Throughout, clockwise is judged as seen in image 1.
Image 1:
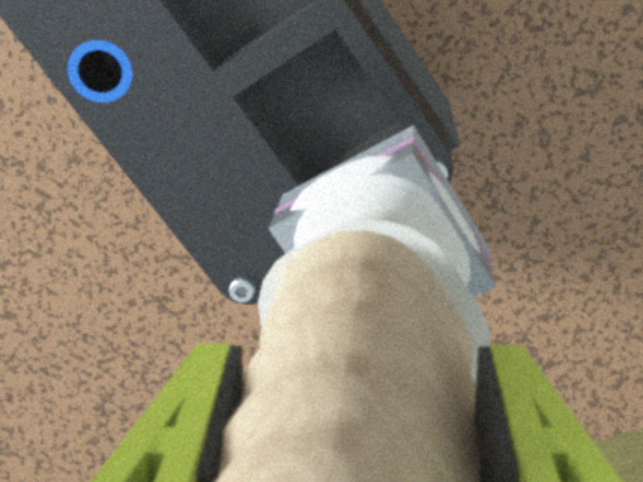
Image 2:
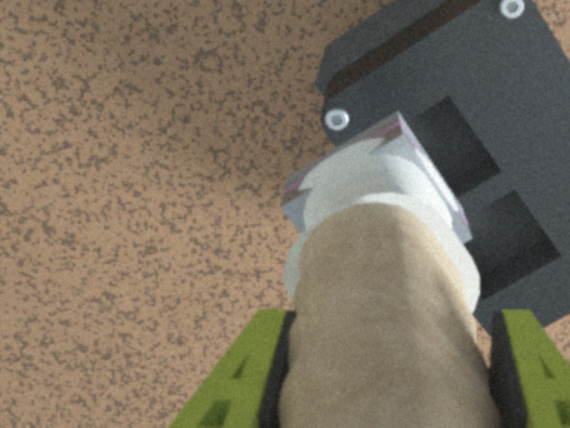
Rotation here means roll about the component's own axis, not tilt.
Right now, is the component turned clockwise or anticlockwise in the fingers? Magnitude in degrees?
anticlockwise, 32°
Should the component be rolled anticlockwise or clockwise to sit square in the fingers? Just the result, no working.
clockwise
